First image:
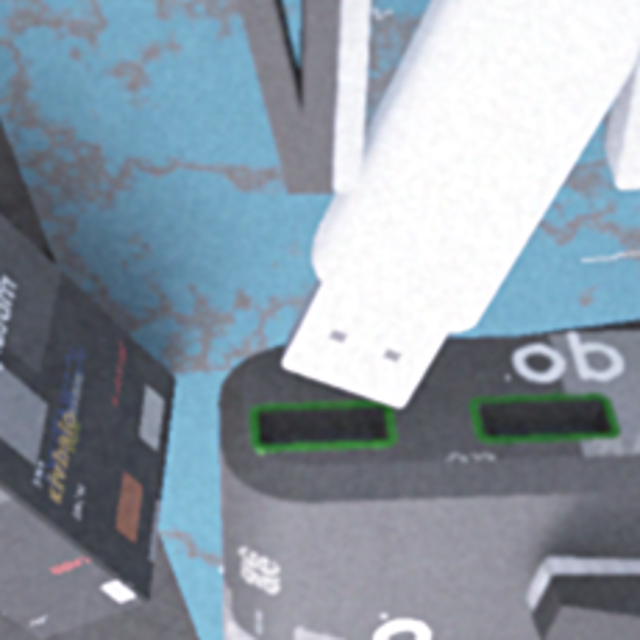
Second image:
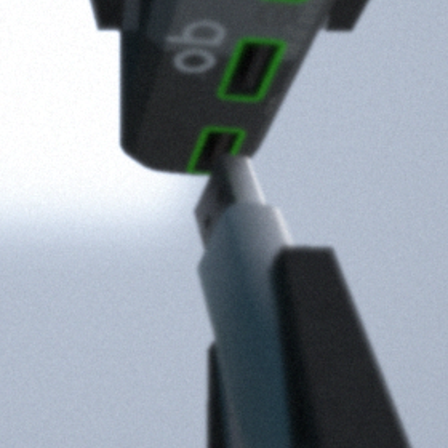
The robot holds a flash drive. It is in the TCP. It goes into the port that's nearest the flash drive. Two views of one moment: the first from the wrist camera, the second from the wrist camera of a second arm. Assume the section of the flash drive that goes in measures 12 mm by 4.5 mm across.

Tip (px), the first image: x=344, y=371
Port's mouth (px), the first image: x=322, y=425
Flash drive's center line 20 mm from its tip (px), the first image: x=429, y=215
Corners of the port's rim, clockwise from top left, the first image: x=256, y=410, x=384, y=406, x=389, y=441, x=259, y=446
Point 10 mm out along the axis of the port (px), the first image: x=324, y=347
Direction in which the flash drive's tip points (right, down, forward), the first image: [-0.33, 0.70, 0.63]
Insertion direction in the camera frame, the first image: [0.01, 0.79, 0.62]
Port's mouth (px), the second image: x=215, y=152
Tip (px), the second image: x=219, y=184
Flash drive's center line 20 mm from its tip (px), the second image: x=252, y=285
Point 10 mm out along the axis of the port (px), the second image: x=219, y=209
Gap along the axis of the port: 6.8 mm
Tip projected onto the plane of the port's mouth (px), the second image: x=216, y=146
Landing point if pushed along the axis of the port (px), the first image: x=342, y=423
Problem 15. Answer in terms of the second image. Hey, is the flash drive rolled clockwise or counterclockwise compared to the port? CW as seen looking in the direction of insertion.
Clockwise
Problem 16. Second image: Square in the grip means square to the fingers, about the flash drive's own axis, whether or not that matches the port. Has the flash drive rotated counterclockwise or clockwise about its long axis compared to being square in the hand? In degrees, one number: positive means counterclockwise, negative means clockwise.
-9
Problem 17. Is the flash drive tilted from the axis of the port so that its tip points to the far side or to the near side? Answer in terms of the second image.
Far side
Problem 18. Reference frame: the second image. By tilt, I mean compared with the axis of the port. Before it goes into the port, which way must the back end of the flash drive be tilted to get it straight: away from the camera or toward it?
The back end must be tilted 18° away from the camera.
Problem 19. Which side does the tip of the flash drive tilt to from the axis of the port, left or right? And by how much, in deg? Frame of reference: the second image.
9° left
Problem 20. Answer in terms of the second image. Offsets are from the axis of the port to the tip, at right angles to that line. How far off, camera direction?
1.9 mm too close to the camera.
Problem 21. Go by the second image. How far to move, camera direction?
1.9 mm away from the camera.
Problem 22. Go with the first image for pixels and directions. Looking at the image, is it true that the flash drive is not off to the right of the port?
No
